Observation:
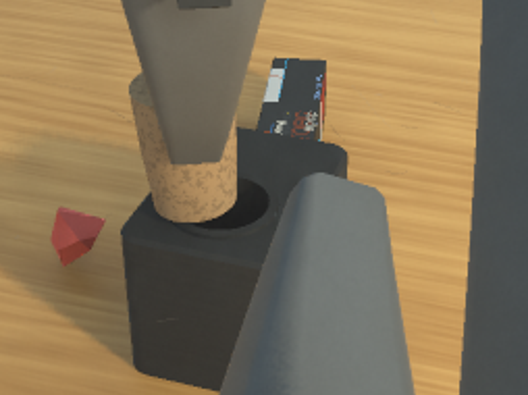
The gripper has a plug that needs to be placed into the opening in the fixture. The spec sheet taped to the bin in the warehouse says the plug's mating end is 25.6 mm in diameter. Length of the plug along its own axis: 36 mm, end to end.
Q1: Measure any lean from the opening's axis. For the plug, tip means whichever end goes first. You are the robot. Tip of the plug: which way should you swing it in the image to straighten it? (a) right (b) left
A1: b
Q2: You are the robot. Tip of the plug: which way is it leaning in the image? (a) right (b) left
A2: a
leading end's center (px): [195, 198]
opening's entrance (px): [223, 202]
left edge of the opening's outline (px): [176, 204]
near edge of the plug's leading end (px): [196, 222]
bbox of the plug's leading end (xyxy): [154, 176, 236, 222]
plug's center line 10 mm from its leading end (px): [191, 168]
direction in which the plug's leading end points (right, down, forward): [0.04, 0.88, 0.48]
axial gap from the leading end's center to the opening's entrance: 1.7 mm
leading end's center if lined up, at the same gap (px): [222, 196]
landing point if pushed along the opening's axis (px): [195, 203]
